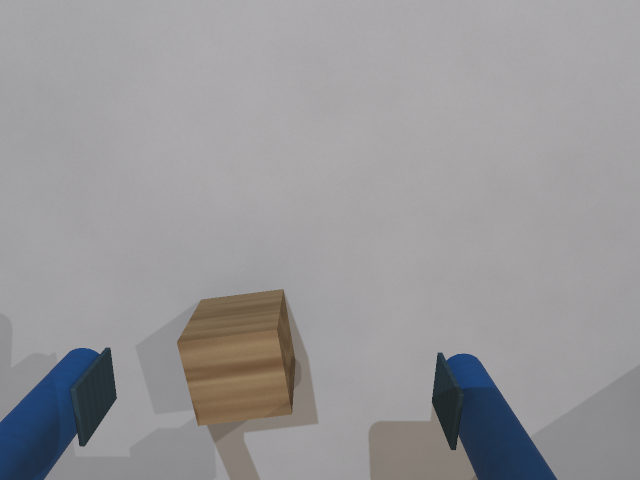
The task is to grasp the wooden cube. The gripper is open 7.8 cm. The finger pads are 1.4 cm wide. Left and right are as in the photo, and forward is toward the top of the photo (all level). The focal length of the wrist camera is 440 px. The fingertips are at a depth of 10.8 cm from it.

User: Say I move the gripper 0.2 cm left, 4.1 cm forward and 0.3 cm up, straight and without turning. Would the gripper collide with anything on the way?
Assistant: No

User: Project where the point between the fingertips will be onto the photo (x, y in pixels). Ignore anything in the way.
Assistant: [259, 216]

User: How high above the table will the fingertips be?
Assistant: 5.9 cm

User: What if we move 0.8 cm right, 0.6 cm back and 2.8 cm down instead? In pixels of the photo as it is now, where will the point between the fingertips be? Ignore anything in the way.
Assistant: [310, 337]

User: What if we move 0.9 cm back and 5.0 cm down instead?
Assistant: [287, 315]

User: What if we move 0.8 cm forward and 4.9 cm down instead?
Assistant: [286, 272]
